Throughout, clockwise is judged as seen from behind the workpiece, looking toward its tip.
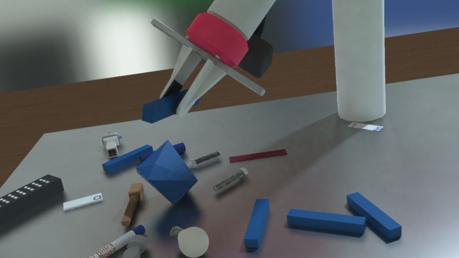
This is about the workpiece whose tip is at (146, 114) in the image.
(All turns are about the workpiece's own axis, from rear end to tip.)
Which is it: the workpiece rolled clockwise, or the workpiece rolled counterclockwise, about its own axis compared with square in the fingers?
Clockwise
